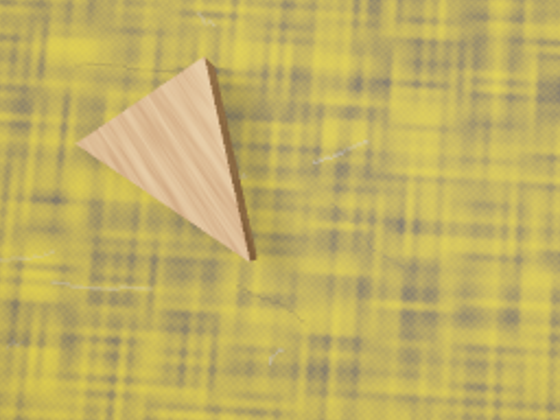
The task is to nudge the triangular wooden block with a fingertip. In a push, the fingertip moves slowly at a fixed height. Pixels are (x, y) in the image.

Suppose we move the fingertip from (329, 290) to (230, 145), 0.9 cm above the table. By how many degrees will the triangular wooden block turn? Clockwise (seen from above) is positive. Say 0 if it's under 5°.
0
